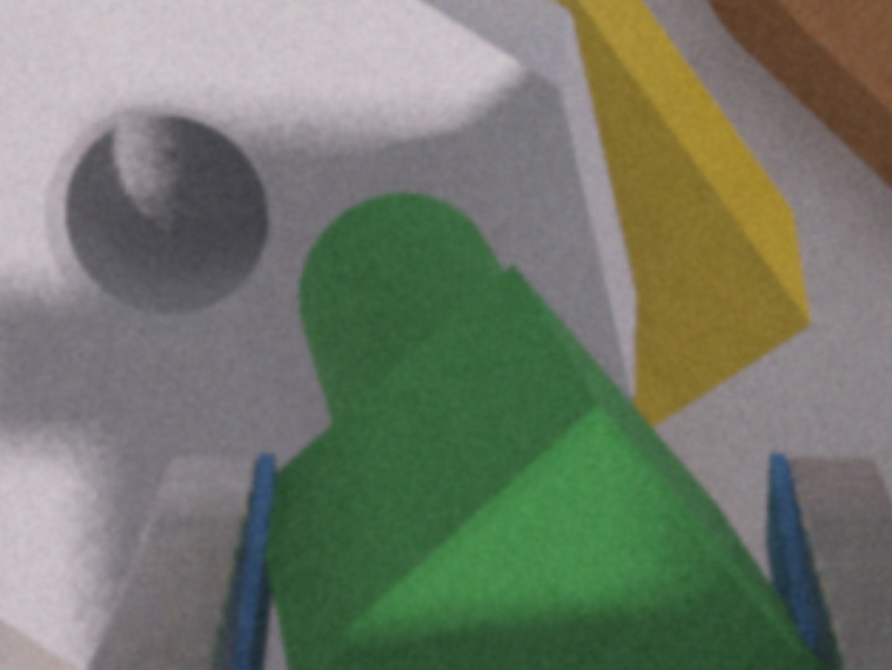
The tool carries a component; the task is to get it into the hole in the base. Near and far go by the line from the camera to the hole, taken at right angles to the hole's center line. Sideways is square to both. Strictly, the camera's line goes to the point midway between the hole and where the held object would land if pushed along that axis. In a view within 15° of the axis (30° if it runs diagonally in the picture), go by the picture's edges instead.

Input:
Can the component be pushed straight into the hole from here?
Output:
Not yet. Swing the component's back end 11.6° left and 9.3° farther from the camera, pivoting on its tip. Move the component 0.0187 m left and 0.0078 m farther from the camera. Then guide it straight in.
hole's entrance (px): (163, 221)
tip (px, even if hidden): (395, 283)
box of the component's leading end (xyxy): [322, 211, 467, 356]
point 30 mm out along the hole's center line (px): (73, 380)
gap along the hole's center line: 0.0117 m
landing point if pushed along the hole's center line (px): (411, 227)
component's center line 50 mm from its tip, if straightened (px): (296, 639)
